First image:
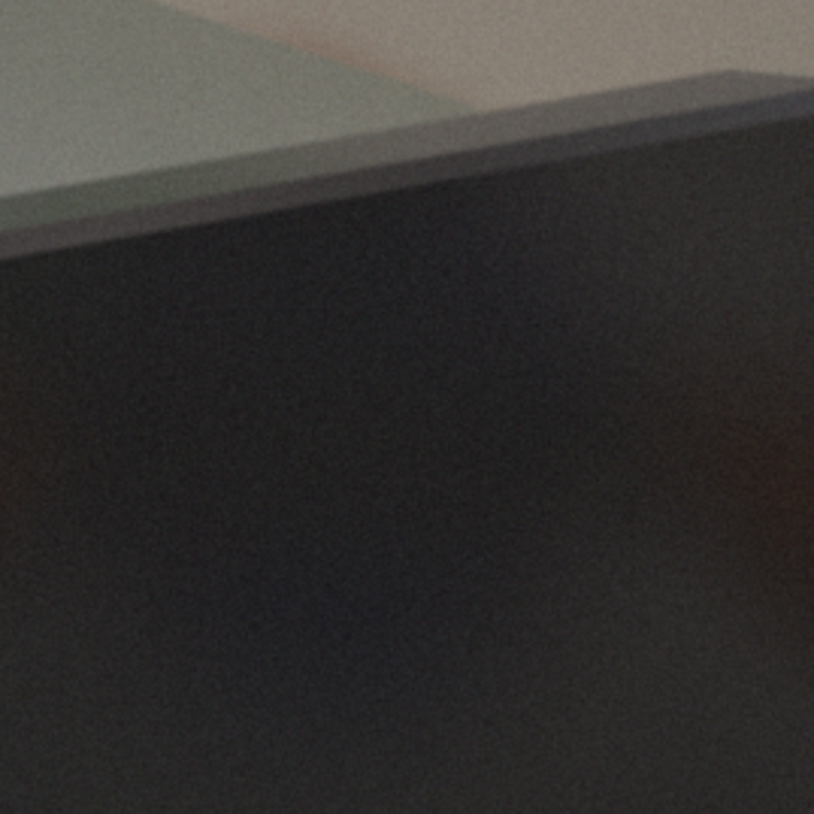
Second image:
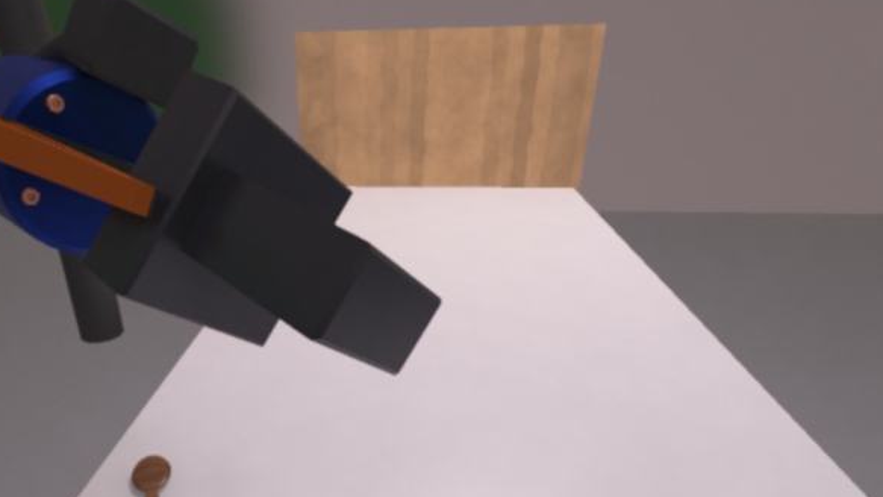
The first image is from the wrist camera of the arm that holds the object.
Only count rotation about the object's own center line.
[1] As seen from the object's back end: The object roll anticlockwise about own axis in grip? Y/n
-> yes

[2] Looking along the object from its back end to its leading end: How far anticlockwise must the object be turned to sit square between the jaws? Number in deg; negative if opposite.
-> -10

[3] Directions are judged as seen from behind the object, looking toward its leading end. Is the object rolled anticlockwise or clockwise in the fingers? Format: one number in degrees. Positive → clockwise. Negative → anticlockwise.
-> -10
